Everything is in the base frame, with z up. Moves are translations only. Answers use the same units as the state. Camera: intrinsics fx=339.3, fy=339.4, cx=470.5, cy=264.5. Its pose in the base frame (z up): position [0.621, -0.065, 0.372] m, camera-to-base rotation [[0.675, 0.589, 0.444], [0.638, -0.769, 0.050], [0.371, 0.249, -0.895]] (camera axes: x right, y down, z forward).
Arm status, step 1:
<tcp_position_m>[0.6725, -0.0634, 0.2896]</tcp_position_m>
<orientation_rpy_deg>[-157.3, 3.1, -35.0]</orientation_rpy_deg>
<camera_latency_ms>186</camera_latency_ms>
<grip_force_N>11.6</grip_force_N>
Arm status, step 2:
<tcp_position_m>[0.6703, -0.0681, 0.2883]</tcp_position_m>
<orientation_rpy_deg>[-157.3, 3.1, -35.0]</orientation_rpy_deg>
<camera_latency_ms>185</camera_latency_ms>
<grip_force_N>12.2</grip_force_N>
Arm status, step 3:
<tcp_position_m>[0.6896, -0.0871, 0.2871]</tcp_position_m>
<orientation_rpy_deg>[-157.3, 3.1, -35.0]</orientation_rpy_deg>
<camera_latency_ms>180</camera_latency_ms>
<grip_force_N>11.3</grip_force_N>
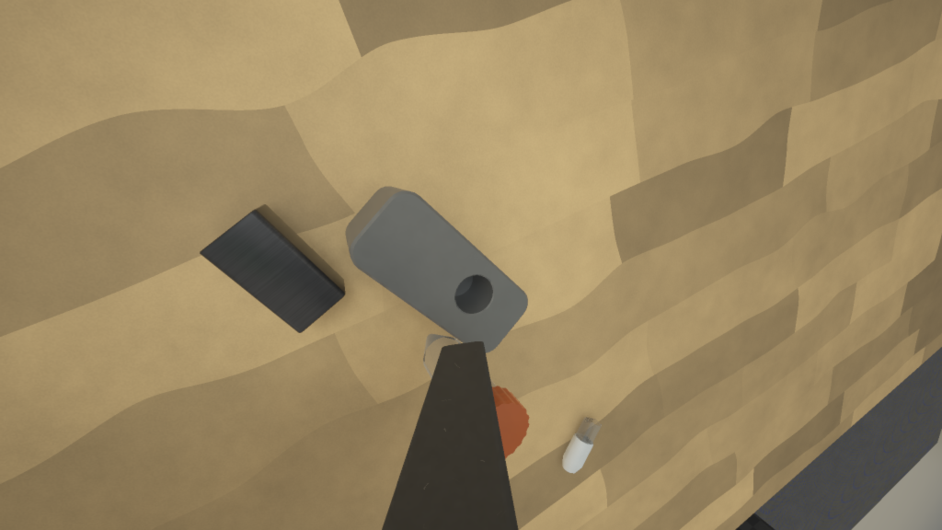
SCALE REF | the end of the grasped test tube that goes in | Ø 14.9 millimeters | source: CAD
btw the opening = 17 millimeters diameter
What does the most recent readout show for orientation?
[-157.3, 3.1, -35.0]
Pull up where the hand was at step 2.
[0.6703, -0.0681, 0.2883]
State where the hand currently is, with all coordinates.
[0.6896, -0.0871, 0.2871]
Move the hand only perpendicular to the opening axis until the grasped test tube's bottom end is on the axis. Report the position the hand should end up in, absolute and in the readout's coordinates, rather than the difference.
[0.6965, -0.0636, 0.2871]
